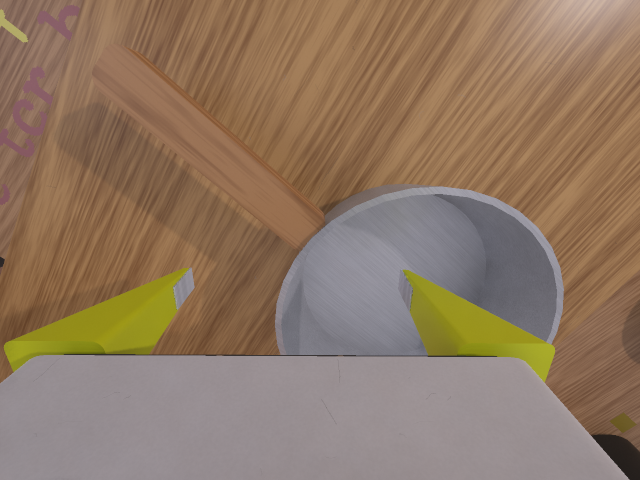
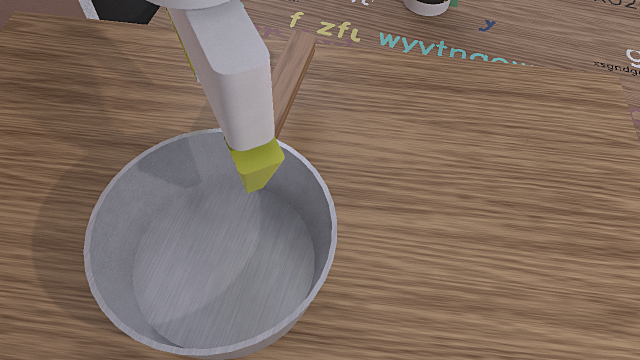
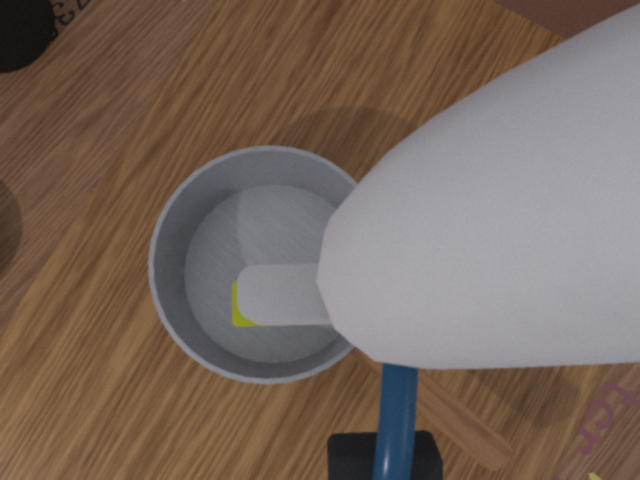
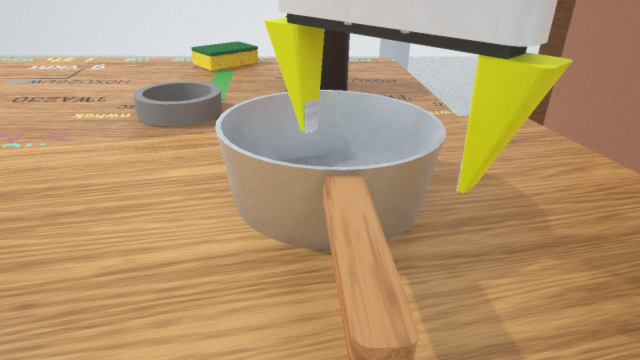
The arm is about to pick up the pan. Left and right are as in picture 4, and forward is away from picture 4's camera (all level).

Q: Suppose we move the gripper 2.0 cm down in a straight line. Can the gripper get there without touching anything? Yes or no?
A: Yes
